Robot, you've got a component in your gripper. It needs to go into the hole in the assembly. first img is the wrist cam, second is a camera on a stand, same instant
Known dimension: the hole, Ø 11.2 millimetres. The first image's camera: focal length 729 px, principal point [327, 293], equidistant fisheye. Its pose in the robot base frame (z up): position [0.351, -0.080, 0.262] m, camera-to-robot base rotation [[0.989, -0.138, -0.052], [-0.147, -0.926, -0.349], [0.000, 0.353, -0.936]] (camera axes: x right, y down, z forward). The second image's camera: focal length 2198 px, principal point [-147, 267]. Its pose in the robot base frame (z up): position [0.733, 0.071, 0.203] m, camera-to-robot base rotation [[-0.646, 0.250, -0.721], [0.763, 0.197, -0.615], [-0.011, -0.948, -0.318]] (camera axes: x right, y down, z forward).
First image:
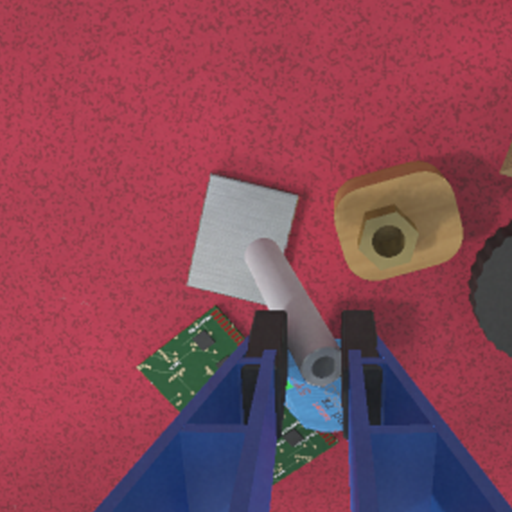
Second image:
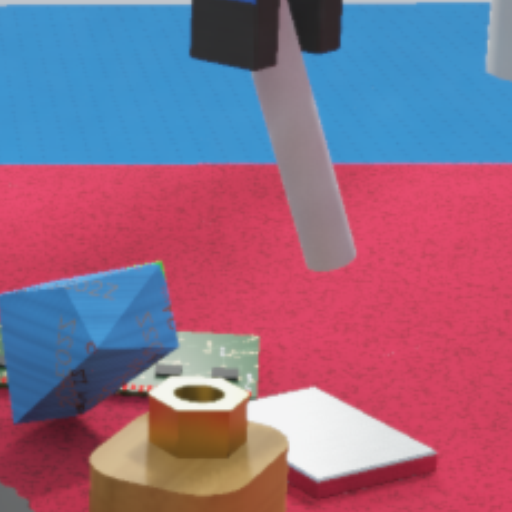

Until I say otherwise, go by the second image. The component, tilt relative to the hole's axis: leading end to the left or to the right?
Right
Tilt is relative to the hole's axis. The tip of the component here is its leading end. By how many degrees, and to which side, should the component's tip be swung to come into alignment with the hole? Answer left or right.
17.0 degrees, left
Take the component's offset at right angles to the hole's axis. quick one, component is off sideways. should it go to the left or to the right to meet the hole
to the left
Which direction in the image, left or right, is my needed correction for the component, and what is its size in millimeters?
Left, 26 mm
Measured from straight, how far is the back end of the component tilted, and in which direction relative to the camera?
9.4°, toward the camera
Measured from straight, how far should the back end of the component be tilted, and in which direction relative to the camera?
9.4°, away from the camera
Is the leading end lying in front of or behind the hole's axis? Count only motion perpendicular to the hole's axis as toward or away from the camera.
Behind
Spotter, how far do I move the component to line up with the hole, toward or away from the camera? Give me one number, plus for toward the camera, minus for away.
+30 mm
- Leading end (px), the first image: [262, 254]
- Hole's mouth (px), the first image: [388, 241]
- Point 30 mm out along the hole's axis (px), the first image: [396, 270]
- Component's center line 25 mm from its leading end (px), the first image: [283, 292]
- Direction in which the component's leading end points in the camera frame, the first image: [-0.30, -0.46, 0.83]
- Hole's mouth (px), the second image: [199, 393]
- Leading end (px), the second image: [331, 258]
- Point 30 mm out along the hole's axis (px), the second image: [204, 257]
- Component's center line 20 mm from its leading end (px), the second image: [308, 178]
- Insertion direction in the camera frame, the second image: [0.01, 0.95, 0.32]
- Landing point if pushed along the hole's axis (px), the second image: [325, 350]
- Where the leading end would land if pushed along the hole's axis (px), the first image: [267, 235]
